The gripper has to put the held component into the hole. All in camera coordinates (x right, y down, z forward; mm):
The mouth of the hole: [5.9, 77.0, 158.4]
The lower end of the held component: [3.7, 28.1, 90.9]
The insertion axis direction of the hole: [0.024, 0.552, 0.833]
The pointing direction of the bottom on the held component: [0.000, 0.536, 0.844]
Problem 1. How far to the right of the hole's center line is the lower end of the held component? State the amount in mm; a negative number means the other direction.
-0.2
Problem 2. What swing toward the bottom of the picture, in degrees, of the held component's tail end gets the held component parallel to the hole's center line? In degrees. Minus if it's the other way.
-1
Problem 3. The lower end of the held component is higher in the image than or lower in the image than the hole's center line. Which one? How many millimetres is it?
higher, 3.5 mm
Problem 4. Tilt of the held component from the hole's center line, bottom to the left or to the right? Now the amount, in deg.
left, 1 degree
